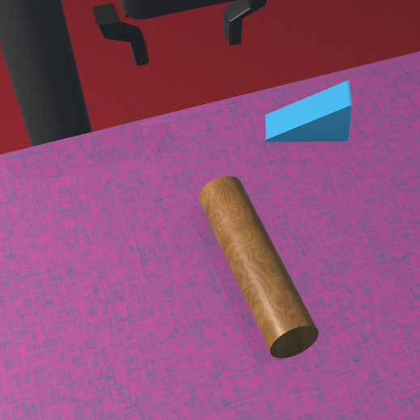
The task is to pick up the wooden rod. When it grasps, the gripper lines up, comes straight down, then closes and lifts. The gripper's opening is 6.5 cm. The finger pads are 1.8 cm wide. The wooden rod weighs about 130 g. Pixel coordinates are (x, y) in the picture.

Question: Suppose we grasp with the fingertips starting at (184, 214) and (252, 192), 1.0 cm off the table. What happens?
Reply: It's held firmly, and lifts cleanly.
